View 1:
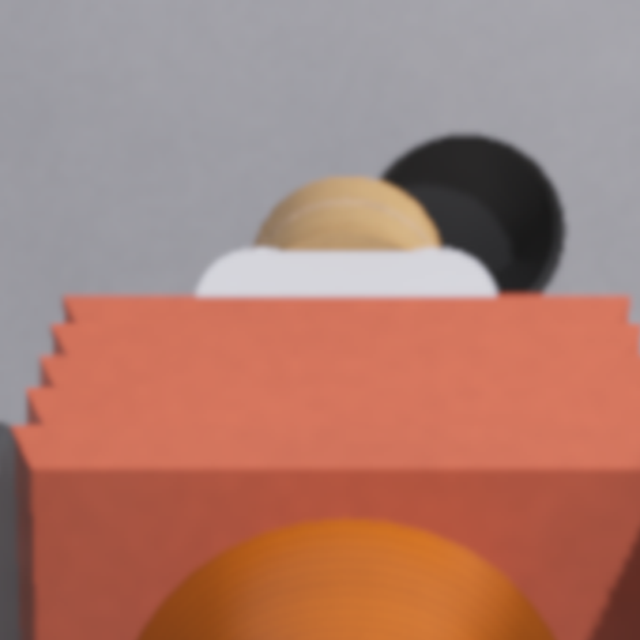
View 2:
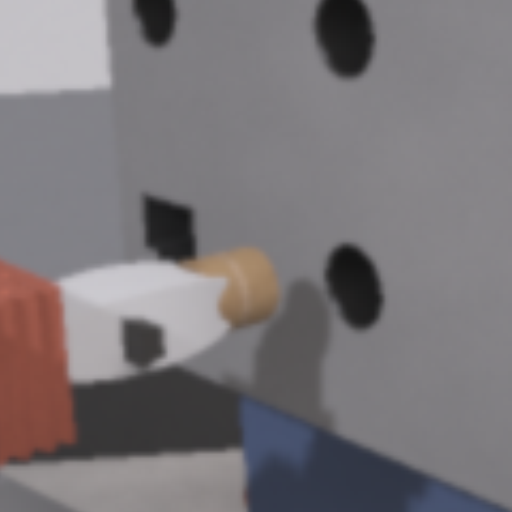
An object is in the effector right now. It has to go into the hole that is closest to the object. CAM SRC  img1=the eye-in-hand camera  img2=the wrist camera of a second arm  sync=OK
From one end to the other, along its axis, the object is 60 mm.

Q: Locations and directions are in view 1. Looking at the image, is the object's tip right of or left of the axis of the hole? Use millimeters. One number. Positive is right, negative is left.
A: -6.3
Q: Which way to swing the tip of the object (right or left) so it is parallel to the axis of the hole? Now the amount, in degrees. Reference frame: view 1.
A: Left, 1 deg
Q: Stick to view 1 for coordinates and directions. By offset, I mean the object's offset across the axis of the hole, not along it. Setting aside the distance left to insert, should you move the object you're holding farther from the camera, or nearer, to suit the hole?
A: Farther
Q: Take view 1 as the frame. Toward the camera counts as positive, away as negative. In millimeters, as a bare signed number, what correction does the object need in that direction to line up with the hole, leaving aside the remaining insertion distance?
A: -2.2
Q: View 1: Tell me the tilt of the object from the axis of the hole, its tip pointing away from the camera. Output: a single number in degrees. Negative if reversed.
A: 0
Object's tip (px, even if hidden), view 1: (346, 266)
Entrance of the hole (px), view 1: (463, 233)
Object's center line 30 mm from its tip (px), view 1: (346, 517)
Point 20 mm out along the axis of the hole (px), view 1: (493, 361)
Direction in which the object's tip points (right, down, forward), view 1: [0.00, -0.18, 0.98]
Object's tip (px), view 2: (257, 283)
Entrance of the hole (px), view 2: (353, 287)
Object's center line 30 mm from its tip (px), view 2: (42, 340)
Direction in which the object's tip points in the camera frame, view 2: [0.81, -0.20, 0.55]
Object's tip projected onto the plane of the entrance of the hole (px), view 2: (319, 266)
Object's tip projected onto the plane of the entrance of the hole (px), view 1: (343, 210)
